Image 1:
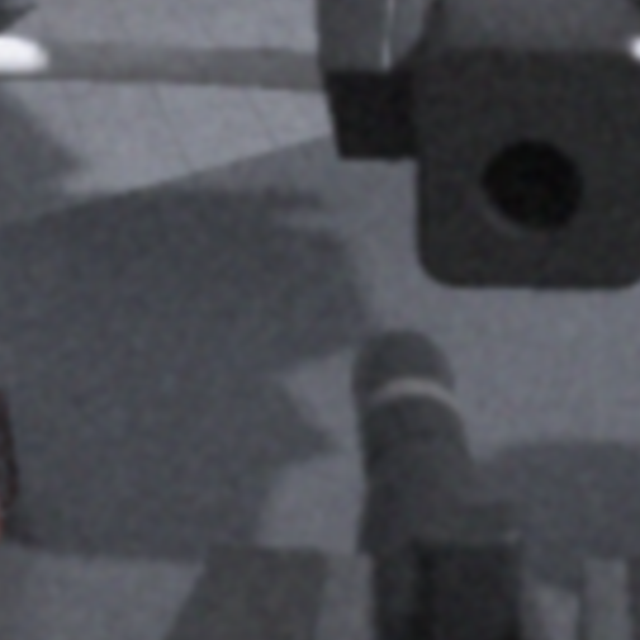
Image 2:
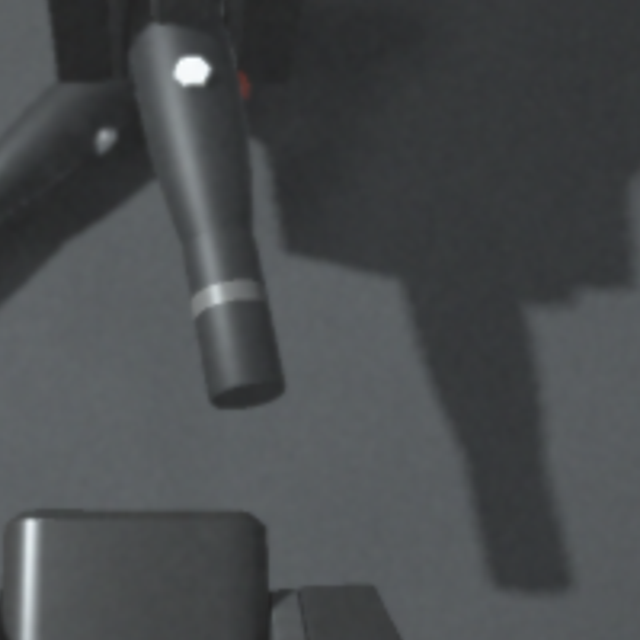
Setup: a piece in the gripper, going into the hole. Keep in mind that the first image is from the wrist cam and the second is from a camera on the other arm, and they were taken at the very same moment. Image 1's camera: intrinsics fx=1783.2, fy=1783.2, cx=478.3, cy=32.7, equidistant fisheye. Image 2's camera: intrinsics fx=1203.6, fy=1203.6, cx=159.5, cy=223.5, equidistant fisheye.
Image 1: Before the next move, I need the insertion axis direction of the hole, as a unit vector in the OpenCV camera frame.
[0.03, -0.27, 0.96]
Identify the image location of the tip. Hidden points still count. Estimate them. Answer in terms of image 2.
[248, 397]
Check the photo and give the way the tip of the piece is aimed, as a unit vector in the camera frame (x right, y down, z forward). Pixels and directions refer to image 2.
[0.15, 0.88, -0.46]
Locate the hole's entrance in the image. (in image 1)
[531, 189]
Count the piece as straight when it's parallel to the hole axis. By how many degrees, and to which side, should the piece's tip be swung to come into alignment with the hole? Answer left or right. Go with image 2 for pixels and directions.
9 degrees, left
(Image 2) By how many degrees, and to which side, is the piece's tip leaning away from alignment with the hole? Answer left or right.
9 degrees, right
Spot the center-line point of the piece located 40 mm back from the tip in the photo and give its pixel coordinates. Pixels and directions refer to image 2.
[182, 57]
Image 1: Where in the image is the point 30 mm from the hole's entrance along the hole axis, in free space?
[531, 348]
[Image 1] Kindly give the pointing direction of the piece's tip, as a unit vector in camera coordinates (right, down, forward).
[-0.12, -0.28, 0.95]
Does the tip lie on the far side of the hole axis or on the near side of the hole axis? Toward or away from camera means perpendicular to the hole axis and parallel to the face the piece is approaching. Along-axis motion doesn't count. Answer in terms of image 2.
far side
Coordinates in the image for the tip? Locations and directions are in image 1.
[399, 372]
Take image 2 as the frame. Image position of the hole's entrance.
[143, 542]
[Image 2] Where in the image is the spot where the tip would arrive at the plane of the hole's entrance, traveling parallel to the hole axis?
[252, 561]
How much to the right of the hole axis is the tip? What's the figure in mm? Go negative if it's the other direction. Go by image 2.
+9.5
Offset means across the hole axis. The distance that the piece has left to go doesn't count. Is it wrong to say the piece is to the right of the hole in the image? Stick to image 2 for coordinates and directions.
No
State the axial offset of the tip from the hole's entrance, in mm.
16.1 mm
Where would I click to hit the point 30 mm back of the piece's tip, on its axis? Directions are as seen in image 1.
[441, 592]
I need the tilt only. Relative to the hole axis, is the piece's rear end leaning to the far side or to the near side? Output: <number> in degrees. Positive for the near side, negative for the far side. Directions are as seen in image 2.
0
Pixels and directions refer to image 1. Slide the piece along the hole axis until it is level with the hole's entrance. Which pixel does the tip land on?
[412, 286]
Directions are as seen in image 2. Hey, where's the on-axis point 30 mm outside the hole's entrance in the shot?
[145, 225]
